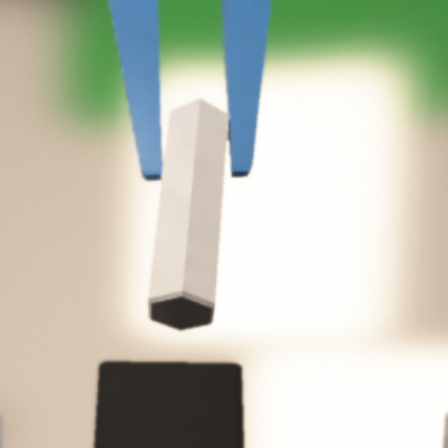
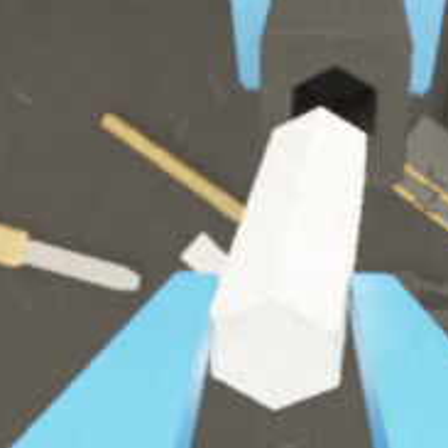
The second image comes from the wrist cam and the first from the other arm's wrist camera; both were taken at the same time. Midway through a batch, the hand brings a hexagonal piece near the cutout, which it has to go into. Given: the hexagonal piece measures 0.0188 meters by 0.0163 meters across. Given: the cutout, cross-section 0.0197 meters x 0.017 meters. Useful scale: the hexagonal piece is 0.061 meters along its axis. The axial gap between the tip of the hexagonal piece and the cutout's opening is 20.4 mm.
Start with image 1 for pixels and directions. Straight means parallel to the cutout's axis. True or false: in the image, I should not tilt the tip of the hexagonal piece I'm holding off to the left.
True
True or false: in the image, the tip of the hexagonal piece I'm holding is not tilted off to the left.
False
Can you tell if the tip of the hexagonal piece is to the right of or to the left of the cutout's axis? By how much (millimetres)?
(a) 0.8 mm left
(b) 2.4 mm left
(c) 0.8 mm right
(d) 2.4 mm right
d
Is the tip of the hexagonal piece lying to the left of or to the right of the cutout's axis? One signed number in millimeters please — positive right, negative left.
2.4
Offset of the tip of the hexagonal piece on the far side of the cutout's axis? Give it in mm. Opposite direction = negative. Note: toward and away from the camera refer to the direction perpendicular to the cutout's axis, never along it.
0.1
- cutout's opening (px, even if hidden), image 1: [169, 391]
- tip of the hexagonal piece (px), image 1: [180, 314]
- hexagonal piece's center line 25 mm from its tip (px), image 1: [188, 229]
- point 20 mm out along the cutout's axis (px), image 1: [171, 315]
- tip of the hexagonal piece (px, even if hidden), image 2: [319, 154]
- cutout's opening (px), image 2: [333, 112]
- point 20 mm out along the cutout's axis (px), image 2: [332, 154]
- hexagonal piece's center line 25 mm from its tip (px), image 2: [304, 219]
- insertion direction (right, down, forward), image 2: [0.07, -0.45, 0.89]
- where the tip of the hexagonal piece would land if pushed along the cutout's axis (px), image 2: [321, 112]
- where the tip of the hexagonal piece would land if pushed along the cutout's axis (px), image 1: [180, 392]
